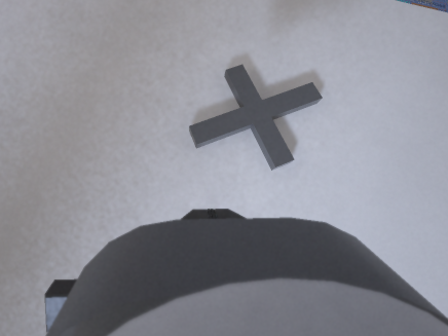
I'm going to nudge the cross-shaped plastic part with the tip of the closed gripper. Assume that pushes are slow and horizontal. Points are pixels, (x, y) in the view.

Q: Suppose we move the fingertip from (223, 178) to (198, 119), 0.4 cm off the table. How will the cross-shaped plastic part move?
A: It slides, and turns clockwise by about 20° (seen from above).

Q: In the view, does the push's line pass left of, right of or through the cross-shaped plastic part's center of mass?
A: Left of it

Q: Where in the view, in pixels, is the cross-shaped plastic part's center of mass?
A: (256, 114)

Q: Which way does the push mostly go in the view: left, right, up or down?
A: up
